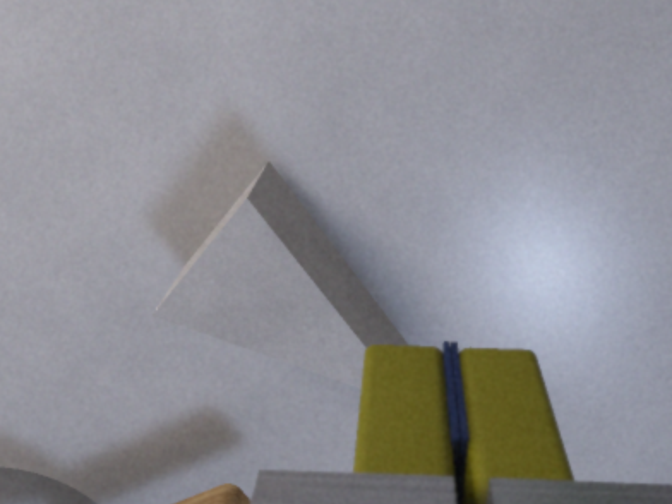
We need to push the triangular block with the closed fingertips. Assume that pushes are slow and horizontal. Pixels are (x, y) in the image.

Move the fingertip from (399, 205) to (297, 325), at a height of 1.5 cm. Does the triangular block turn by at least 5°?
Yes
